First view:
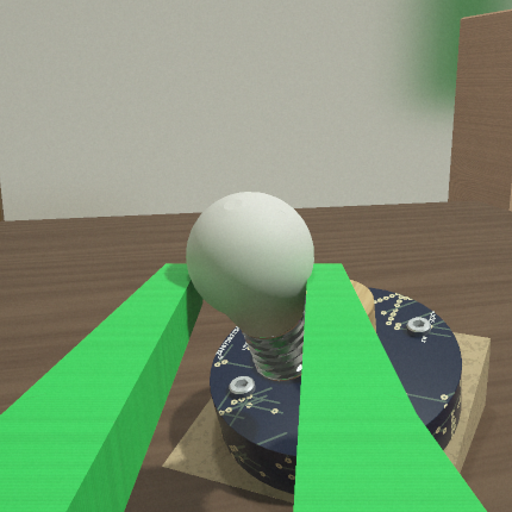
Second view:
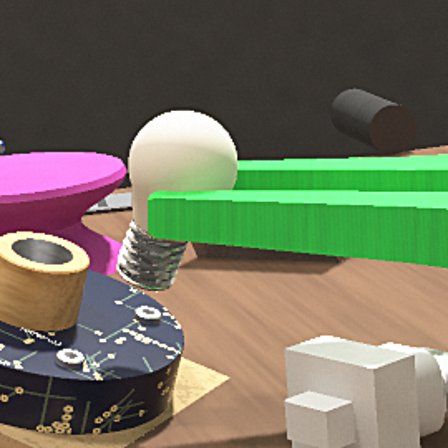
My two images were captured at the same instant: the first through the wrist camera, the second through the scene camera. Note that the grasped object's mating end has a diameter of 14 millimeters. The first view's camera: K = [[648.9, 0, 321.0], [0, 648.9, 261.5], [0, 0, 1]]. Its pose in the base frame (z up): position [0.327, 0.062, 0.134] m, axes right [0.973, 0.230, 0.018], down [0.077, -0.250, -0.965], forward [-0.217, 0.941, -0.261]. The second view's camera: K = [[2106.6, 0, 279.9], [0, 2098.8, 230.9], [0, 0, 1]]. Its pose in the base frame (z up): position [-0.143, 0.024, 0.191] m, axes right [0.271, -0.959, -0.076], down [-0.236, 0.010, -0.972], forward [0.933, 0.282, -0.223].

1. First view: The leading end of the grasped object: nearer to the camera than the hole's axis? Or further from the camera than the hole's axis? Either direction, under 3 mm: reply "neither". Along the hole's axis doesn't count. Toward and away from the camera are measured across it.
nearer
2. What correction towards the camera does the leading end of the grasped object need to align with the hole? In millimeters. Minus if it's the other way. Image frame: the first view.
-23
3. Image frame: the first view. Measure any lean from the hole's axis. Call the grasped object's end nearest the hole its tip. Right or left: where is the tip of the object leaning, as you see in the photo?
right
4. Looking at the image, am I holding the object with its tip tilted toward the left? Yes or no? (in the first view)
No
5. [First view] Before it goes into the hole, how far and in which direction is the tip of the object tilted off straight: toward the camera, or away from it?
6° away from the camera
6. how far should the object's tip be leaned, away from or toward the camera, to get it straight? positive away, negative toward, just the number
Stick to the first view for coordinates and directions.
-6°
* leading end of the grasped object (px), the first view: (286, 358)
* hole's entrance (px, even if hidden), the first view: (329, 302)
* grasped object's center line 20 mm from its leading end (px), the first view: (263, 291)
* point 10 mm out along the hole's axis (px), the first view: (325, 269)
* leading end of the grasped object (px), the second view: (144, 275)
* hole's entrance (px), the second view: (42, 251)
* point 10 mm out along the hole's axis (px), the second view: (50, 211)
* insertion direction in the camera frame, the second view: [-0.22, 0.91, 0.35]
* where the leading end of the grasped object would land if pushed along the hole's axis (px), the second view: (140, 290)
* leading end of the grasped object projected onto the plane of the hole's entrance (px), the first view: (289, 371)
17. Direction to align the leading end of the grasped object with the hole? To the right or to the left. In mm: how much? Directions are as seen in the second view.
left, 24 mm
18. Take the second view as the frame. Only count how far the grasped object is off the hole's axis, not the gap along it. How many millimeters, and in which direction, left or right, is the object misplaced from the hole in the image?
24 mm, right
